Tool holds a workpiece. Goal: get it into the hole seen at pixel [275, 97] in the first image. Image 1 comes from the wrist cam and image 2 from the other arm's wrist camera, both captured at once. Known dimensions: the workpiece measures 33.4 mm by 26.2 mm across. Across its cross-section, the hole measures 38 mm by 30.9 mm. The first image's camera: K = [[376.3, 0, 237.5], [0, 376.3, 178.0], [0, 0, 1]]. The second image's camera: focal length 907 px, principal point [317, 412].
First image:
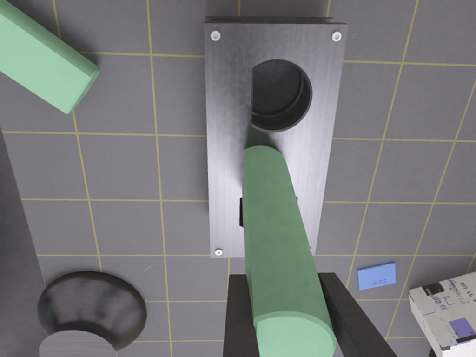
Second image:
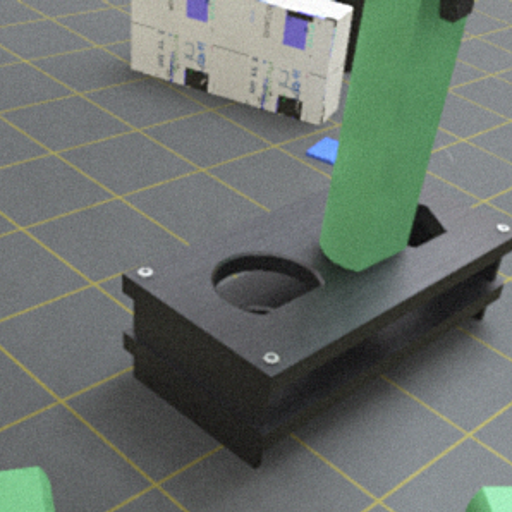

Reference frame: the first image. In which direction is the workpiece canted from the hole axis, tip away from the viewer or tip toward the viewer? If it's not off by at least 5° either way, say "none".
none
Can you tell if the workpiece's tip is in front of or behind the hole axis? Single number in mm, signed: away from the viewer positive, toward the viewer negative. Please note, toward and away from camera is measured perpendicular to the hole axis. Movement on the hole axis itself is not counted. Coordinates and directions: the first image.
+39.4
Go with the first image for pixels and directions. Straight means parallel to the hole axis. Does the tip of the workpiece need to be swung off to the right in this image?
No.
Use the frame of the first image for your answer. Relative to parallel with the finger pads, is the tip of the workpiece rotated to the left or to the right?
right
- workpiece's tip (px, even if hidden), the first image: [259, 171]
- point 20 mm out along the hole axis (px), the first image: [280, 110]
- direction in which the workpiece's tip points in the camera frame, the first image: [-0.01, -0.48, 0.88]
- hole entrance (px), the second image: [268, 282]
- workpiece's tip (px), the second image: [363, 249]
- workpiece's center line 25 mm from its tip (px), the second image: [376, 190]
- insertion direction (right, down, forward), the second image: [-0.14, 0.74, 0.65]
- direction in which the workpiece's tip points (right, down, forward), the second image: [-0.16, 0.72, 0.67]
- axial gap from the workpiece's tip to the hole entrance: 0.5 mm
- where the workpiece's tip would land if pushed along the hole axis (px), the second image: [362, 251]
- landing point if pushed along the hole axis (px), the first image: [259, 170]
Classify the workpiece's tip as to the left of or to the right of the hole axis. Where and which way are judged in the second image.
right
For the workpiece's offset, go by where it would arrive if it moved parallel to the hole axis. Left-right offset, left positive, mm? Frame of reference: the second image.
-31.8 mm
